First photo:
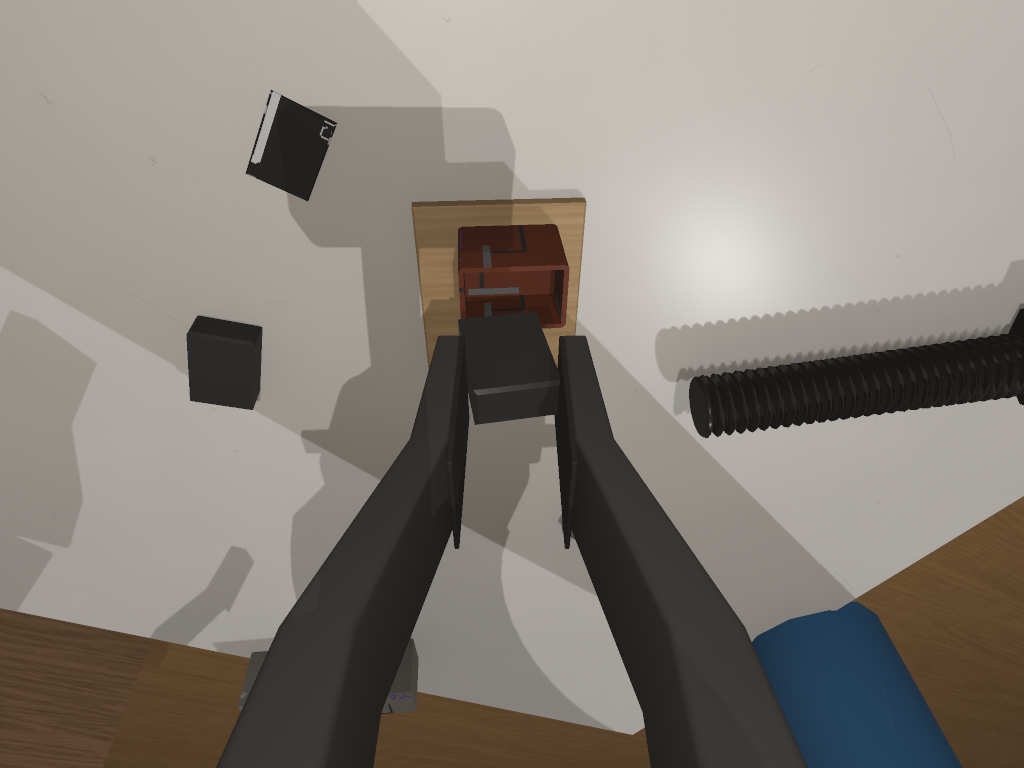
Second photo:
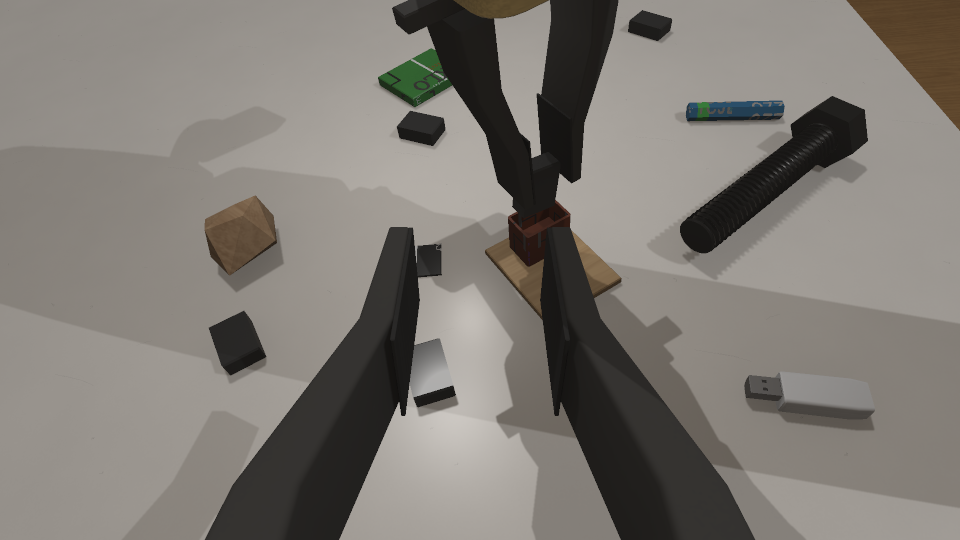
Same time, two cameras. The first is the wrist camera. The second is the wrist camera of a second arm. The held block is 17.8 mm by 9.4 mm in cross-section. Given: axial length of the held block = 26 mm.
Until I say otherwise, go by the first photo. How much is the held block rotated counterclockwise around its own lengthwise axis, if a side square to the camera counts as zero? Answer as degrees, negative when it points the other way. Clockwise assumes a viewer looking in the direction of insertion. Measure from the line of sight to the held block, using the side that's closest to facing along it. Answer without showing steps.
-12
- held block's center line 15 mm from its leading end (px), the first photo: (508, 370)
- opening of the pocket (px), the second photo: (539, 215)
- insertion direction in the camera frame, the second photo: [0.08, 0.62, 0.78]

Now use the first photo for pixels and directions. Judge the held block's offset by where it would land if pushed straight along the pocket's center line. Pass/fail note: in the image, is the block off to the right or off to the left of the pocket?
Off to the left
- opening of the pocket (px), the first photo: (513, 299)

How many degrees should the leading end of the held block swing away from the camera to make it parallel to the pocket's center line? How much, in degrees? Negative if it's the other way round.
1
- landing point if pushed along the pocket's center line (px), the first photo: (494, 306)
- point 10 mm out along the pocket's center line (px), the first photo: (517, 322)
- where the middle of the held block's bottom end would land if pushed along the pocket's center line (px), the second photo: (533, 222)
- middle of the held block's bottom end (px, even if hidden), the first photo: (496, 330)
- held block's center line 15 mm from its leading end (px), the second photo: (536, 182)
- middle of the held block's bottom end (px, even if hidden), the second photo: (533, 207)

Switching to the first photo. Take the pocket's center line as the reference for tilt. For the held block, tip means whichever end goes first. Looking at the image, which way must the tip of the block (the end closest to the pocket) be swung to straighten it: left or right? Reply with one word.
right

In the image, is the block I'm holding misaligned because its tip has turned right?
No
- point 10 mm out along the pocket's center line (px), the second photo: (539, 201)

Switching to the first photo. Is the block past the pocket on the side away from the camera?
Yes

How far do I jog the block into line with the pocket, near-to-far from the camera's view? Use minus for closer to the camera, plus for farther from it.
-1.4 mm

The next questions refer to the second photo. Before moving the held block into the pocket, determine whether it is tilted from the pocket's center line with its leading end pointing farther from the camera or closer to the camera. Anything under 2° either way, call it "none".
closer

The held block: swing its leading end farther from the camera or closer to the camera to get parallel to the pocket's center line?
farther
